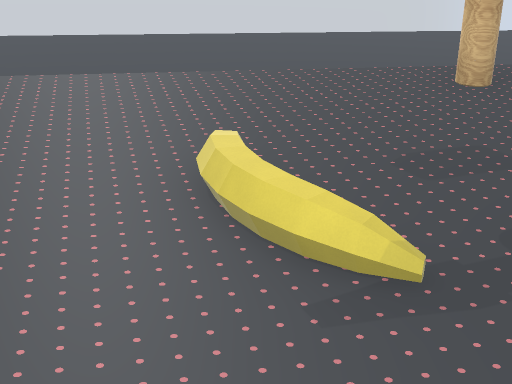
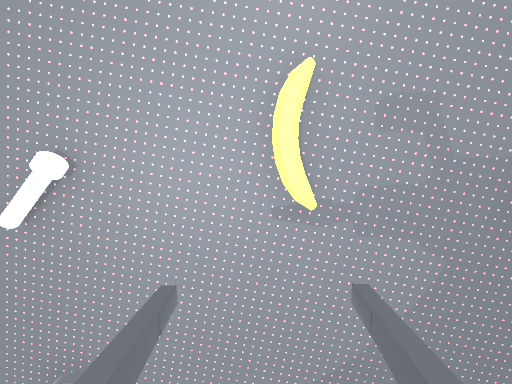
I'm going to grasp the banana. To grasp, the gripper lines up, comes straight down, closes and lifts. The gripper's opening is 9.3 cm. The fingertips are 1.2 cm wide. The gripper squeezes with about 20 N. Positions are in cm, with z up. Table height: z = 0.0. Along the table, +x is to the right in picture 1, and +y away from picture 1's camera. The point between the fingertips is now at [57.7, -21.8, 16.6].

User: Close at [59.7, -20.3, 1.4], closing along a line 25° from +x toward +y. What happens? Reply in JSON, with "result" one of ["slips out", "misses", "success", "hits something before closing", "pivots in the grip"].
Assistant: {"result": "misses"}
